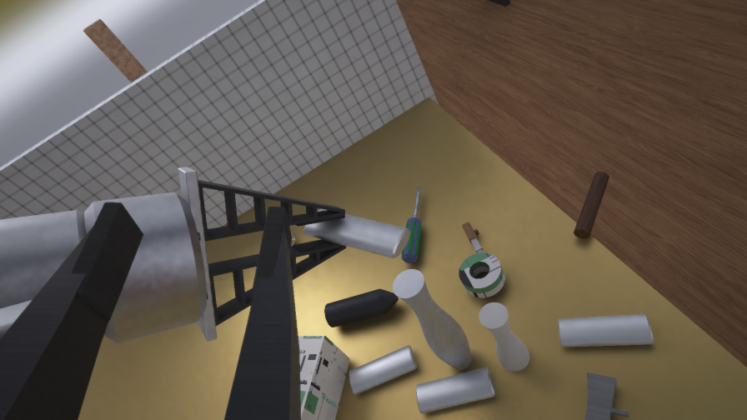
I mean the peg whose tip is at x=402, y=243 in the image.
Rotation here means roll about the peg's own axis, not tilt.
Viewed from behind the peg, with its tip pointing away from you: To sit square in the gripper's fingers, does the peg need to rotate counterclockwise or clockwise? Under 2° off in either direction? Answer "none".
counterclockwise
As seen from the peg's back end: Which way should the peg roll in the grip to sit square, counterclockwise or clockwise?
counterclockwise
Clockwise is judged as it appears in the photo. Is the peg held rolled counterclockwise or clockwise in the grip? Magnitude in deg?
counterclockwise, 23°
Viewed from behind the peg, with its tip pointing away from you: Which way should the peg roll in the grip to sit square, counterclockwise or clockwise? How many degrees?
counterclockwise, 23°
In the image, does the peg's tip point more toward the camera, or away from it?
toward
